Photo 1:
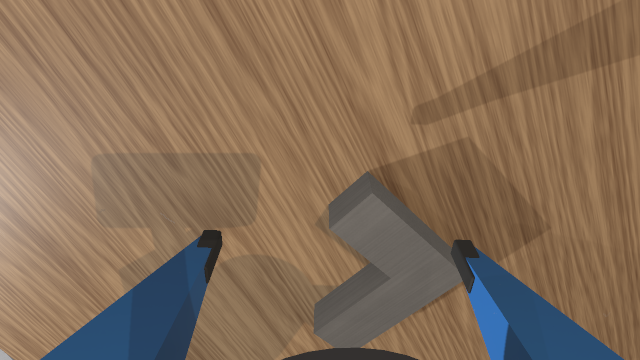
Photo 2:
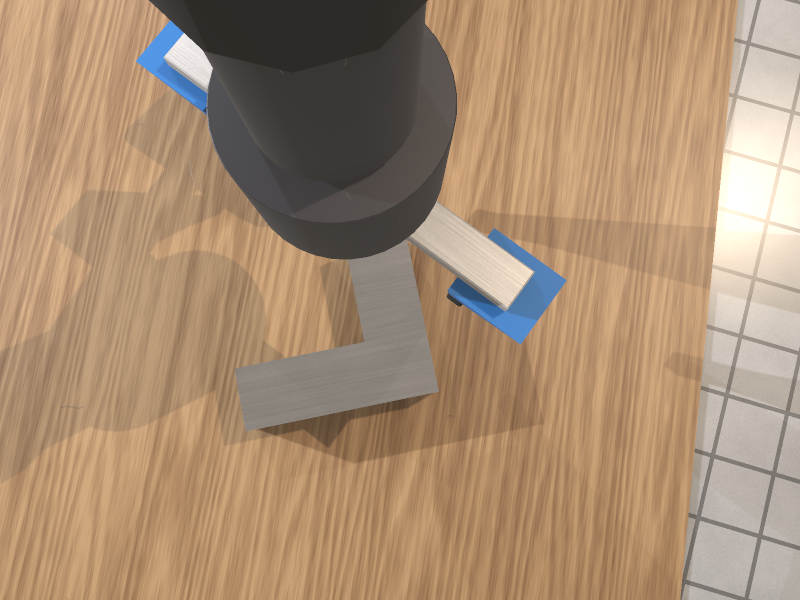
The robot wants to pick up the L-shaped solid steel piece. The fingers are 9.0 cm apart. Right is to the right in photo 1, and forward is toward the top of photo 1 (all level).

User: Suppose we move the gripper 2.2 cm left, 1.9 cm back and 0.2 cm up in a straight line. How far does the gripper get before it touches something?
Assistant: All the way
